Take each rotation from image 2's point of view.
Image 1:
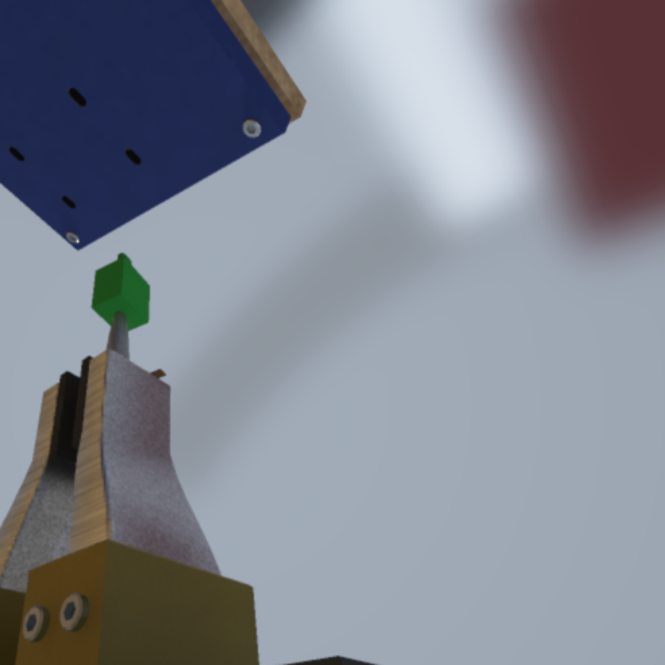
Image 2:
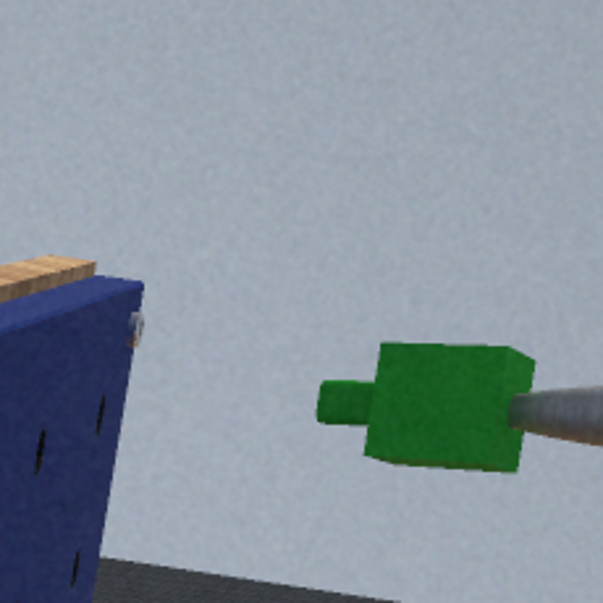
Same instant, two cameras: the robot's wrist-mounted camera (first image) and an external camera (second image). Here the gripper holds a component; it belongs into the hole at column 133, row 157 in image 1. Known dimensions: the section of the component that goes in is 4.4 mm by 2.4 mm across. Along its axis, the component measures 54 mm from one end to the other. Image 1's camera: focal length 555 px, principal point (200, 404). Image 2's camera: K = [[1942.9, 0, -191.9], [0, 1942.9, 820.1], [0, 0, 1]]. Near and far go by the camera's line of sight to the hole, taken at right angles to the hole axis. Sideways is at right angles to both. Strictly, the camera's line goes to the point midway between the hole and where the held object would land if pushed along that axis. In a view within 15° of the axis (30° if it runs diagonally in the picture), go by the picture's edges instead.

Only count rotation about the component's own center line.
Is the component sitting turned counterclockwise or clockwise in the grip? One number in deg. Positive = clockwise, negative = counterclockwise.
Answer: 12
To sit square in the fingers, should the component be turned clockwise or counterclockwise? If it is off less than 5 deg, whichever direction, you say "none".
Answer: counterclockwise
